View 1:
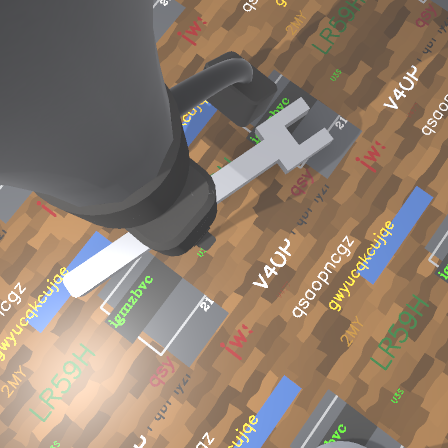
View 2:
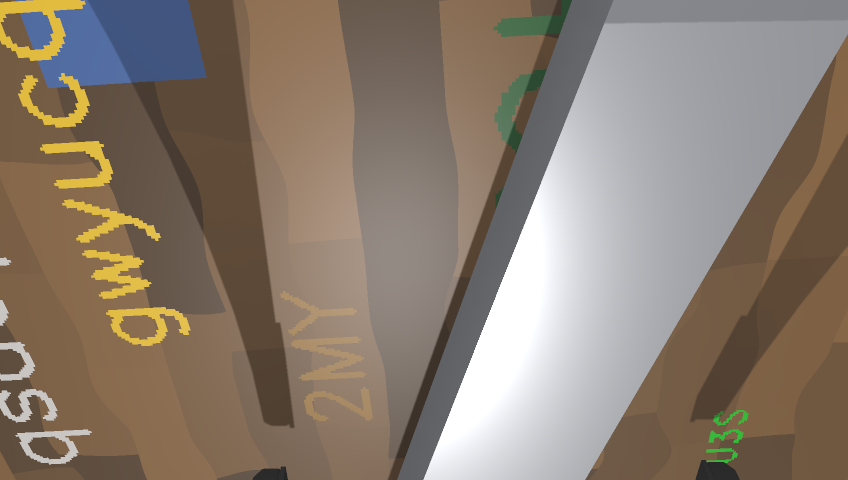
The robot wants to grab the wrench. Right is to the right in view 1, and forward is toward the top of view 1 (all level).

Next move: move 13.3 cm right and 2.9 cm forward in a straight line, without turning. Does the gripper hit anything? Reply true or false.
true
